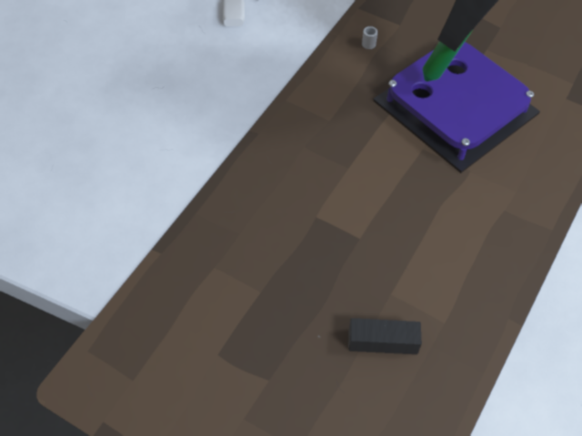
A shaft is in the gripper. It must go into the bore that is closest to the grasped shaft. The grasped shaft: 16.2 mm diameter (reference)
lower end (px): [426, 79]
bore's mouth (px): [422, 90]
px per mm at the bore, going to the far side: 0.9
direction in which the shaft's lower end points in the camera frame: [-0.30, 0.51, 0.81]
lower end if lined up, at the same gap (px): [424, 80]
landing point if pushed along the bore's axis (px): [424, 89]
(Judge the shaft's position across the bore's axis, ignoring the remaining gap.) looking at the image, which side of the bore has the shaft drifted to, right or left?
right
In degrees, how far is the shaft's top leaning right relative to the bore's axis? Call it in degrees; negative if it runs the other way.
16
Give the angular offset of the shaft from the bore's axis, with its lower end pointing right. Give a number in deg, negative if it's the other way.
-16
